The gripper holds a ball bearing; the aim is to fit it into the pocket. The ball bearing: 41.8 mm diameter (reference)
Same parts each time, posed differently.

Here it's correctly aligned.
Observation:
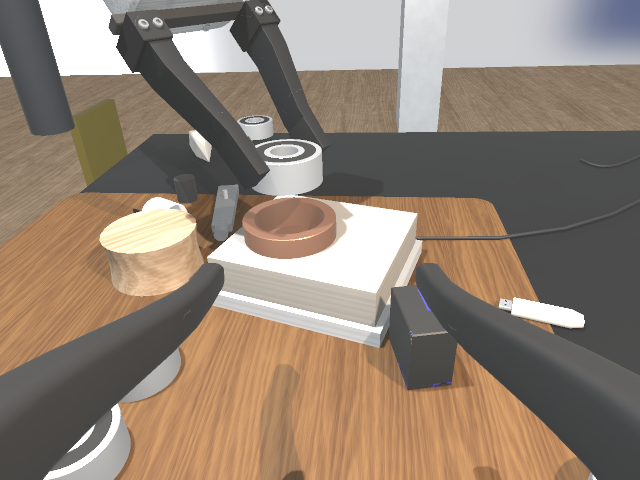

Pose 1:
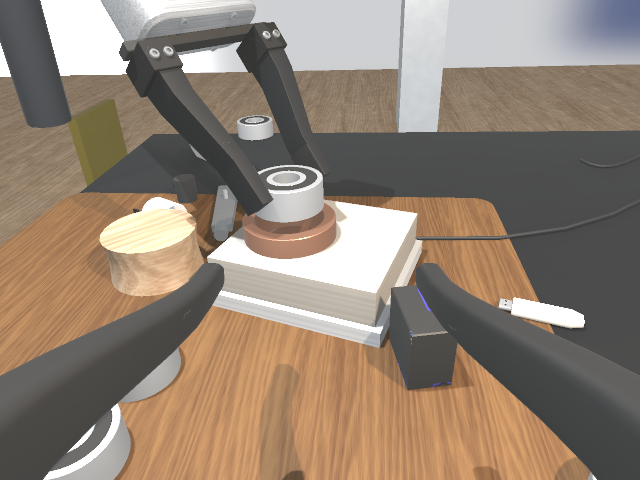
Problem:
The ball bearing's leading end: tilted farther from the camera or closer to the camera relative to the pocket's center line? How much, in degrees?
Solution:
0°
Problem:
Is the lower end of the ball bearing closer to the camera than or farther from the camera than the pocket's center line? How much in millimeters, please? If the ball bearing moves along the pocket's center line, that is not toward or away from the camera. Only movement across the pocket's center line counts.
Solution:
0.1 mm closer
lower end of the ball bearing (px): (288, 205)

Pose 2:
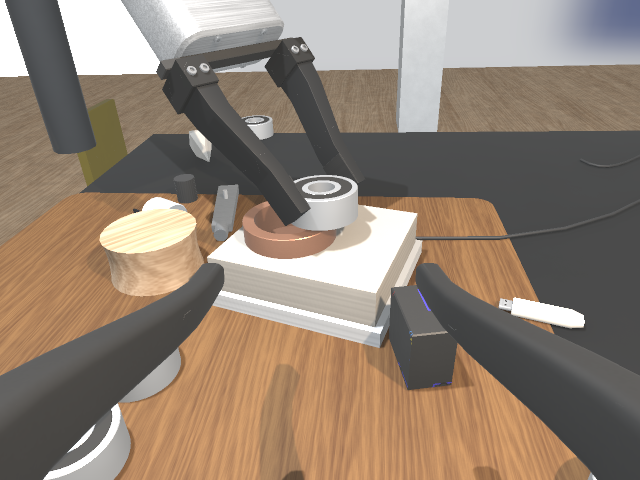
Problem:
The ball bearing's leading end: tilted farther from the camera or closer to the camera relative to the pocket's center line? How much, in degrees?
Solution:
3° closer
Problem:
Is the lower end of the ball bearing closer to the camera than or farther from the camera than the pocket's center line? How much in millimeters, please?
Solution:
2.4 mm closer
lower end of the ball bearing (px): (322, 215)

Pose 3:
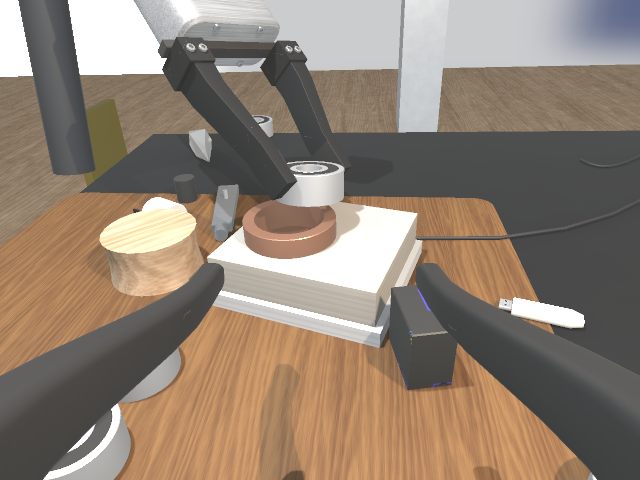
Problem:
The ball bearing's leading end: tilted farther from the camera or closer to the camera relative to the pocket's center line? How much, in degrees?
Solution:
9° closer
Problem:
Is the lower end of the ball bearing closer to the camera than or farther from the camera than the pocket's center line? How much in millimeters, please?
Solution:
9.5 mm farther
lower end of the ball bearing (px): (309, 196)

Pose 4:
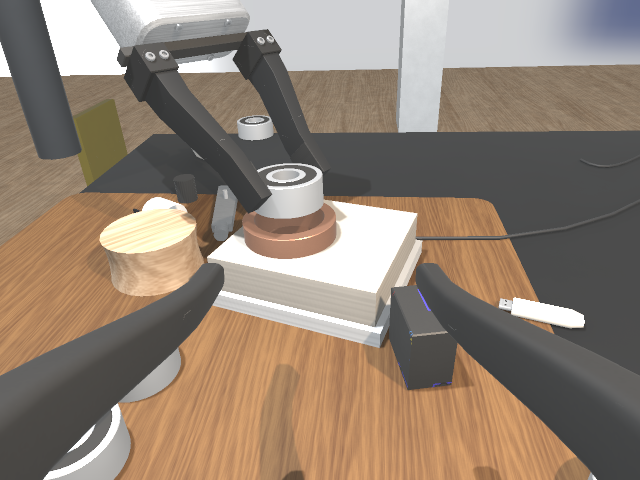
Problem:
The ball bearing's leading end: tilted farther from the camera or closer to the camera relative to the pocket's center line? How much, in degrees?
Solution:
2° closer
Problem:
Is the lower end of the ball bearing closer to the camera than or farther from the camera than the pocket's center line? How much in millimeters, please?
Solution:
0.0 mm
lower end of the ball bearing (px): (288, 203)

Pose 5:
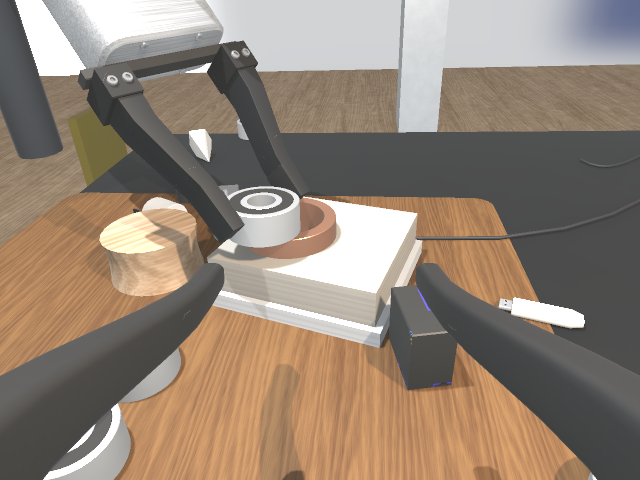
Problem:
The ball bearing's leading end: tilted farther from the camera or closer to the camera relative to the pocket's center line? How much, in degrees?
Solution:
1° closer
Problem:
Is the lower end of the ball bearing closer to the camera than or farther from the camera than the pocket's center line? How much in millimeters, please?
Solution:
16.3 mm closer
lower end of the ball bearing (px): (263, 229)
